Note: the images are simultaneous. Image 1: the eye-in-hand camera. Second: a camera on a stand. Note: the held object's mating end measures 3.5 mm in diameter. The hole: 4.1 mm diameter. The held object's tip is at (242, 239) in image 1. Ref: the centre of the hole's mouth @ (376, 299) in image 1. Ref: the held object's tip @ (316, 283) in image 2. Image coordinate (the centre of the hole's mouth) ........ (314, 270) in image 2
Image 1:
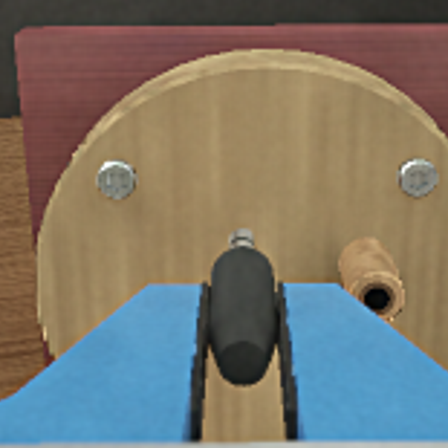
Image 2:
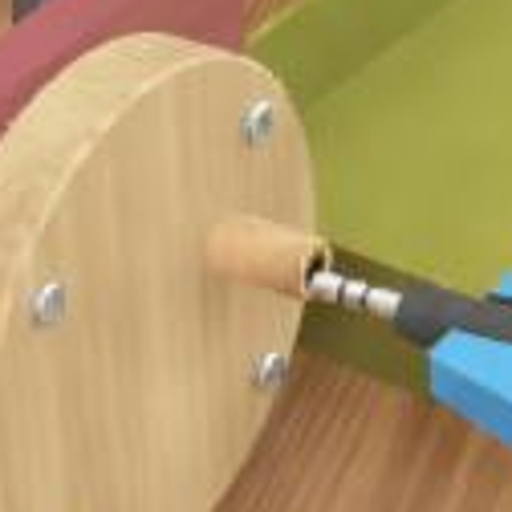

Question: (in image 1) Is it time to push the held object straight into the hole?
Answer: No. Swing the held object's tail end 2.0° to the far side, pivoting on its tip. Shift the held object 18.0 mm right and 19.5 mm to the far side. Then push it straight in.
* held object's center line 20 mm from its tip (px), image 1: (242, 294)
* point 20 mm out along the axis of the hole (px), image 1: (395, 359)
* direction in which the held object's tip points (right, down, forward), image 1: [0.00, -0.34, 0.94]
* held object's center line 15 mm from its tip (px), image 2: (416, 312)
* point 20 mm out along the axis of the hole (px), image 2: (440, 311)
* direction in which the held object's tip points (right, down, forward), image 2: [-0.74, -0.30, 0.60]
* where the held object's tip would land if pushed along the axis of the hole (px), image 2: (224, 252)
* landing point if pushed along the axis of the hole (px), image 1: (242, 204)
